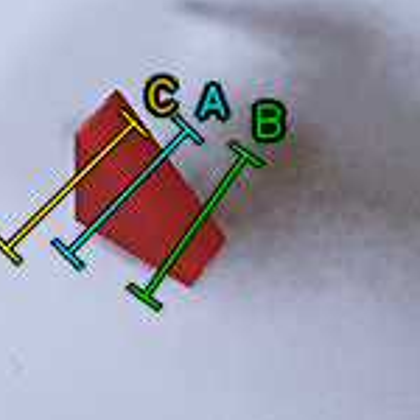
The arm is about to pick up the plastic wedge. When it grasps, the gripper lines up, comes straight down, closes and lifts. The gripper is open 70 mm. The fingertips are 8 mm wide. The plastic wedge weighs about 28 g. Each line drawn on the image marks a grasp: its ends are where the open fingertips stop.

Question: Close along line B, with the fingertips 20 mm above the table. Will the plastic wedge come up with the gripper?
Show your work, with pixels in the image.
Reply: Open fingertips: (144, 297) and (245, 154)
Way in: clear.
Between the pads: nothing. They close 7 mm short of it.
Answer: No.
